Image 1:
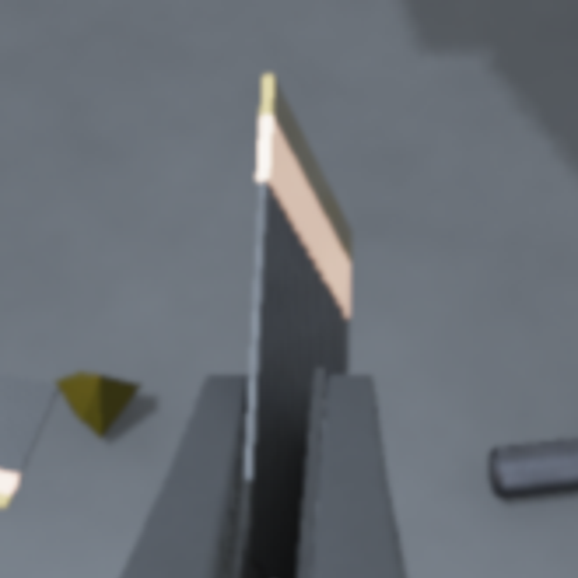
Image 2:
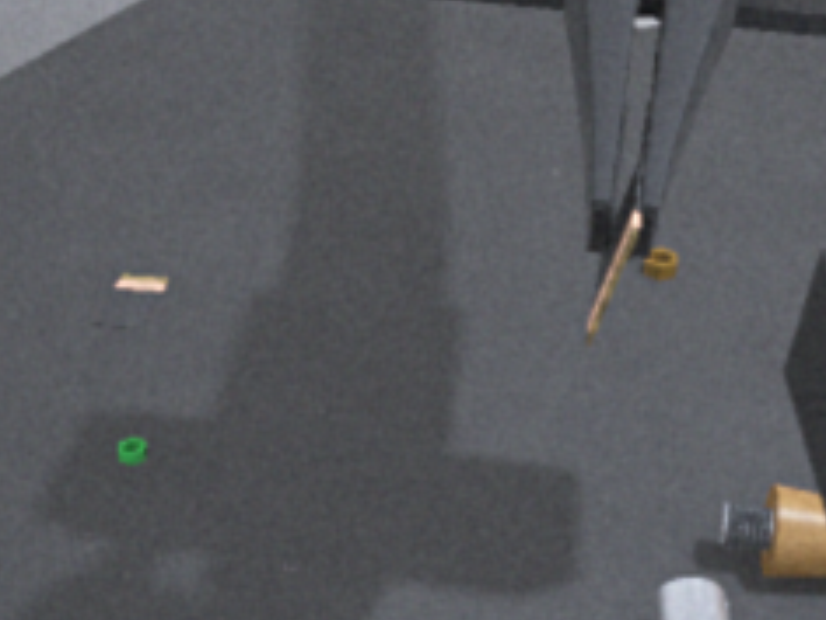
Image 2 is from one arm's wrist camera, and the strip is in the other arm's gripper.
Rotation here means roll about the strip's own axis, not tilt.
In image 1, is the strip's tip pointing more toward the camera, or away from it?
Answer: Away

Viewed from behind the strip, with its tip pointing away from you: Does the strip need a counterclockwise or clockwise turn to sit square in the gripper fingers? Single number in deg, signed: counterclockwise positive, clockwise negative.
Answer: -14

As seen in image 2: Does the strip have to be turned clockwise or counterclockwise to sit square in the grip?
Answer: Counterclockwise
